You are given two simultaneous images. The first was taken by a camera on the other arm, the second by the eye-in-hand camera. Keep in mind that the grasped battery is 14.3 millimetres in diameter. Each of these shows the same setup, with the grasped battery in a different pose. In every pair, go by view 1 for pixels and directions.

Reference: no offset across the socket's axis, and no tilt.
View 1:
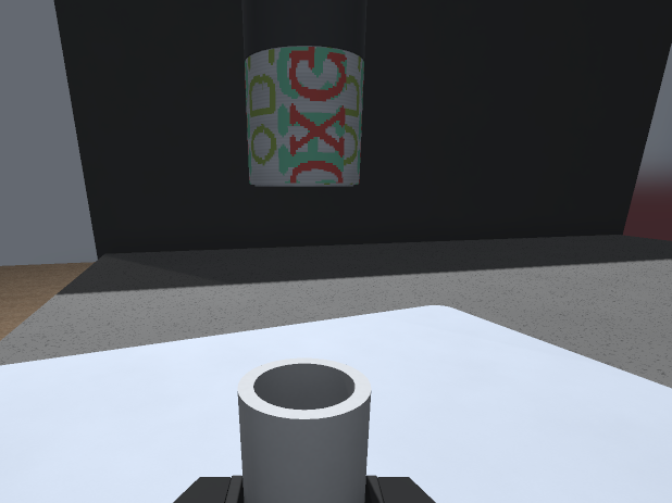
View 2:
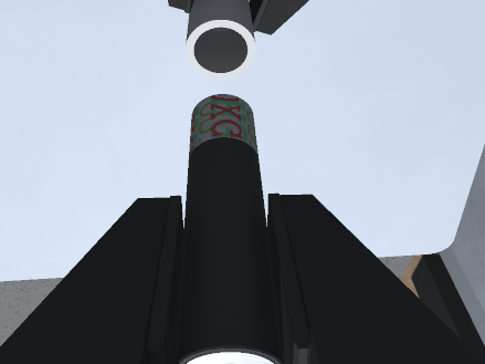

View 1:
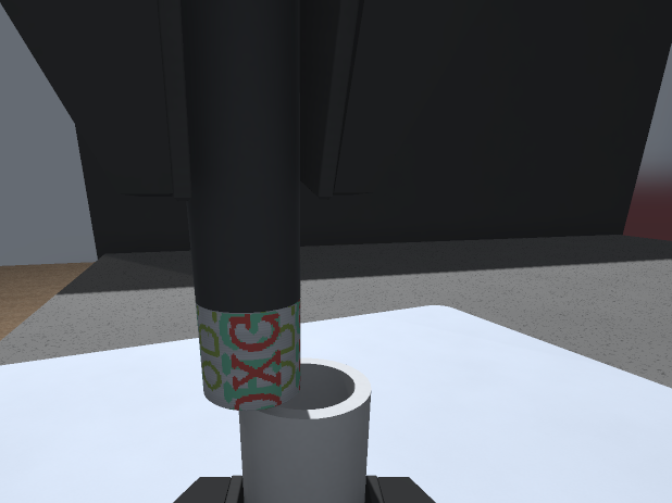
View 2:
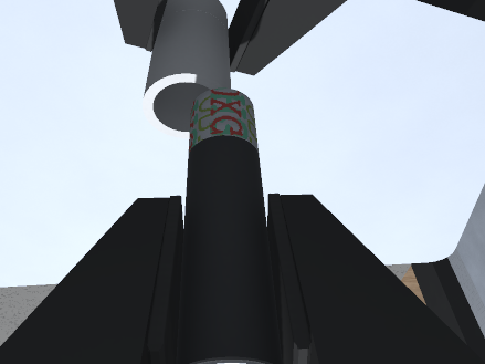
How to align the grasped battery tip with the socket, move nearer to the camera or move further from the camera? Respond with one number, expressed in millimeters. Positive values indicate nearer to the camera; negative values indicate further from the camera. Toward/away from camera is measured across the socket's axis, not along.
-1.6
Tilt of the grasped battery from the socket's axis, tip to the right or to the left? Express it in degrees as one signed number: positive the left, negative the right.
0
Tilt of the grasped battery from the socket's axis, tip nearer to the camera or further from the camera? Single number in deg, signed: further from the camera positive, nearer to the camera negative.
0
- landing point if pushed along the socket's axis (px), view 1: [252, 390]

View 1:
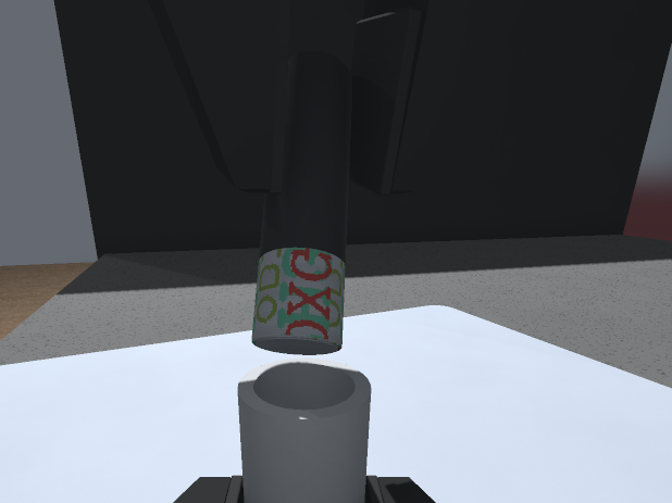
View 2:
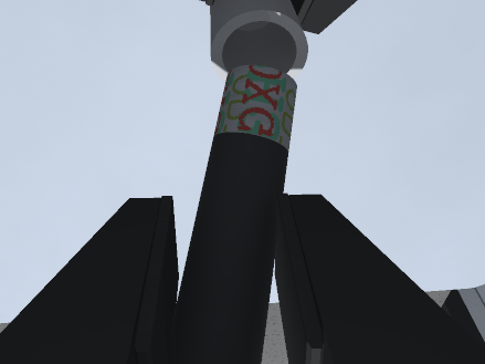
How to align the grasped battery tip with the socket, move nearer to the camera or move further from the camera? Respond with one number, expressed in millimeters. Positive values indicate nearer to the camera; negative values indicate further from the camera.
3.1
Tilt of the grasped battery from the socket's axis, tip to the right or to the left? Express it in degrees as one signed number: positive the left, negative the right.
4
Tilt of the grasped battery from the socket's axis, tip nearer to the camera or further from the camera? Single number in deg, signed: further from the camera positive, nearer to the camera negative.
-33
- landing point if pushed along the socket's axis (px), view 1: [296, 375]

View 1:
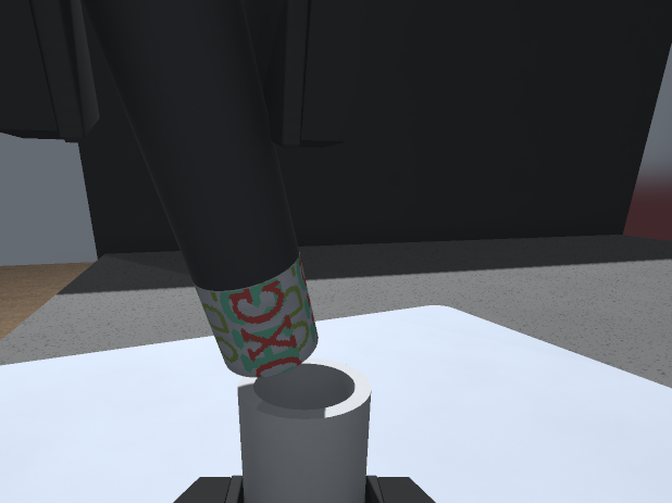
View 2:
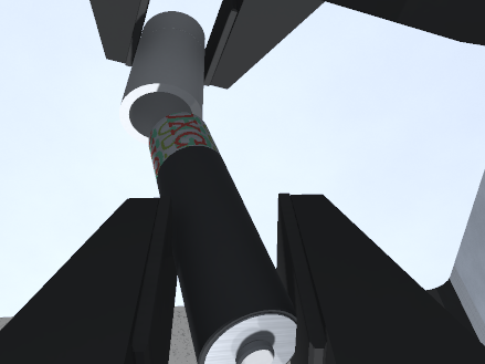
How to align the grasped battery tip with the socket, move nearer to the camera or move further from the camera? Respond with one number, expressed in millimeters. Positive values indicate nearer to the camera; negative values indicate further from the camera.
-0.1
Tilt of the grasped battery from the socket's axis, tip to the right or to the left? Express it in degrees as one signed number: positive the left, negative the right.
-12
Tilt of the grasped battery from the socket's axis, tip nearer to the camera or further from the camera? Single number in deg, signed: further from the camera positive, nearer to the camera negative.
14
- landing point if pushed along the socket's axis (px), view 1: [272, 384]
